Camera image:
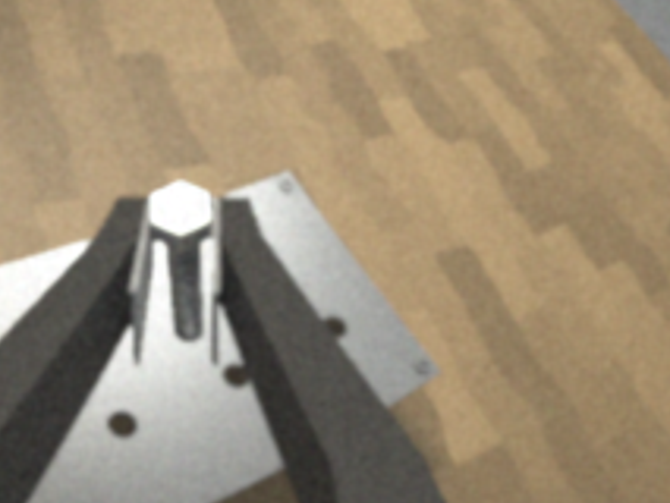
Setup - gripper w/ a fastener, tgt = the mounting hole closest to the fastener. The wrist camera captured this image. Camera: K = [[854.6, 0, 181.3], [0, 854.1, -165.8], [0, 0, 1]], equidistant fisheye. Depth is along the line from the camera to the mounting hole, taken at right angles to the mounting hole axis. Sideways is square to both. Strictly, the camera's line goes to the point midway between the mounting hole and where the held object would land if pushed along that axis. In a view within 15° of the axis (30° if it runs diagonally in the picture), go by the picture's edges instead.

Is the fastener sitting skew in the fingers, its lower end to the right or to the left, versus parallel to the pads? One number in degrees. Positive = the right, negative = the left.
0
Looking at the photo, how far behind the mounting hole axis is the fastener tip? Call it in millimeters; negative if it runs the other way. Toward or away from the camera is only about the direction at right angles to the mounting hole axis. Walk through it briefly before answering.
Lower end at (189, 330), mounting hole at (122, 424)
Gap along the axis ≈ 61.6 mm
Pushed straight in, it lands at (138, 410)
Its miss has a component of 20.0 px away from the viewer
Scale that way ≈ 2.94 px/mm
Offset = 20.0 / 2.94 = 6.8 mm
Answer: +6.8
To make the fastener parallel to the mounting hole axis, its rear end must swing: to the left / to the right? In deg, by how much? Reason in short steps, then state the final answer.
Lower end at (189, 330)
50 mm back along its center line: (181, 221)
If it were straight, that would be at (250, 227)
The difference has a component of 62.4 px to the left
At about 4.96 px/mm, that's 62.4 / 4.96 = 12.6 mm
Its rear end leans asin(12.6 / 50) = 15° that way, so its lower end points to the right
Answer: 15° right
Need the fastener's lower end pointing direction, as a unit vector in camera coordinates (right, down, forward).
[0.04, 0.86, 0.50]
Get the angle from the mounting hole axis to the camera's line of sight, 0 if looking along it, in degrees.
22
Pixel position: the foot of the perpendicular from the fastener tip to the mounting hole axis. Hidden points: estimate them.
(170, 347)
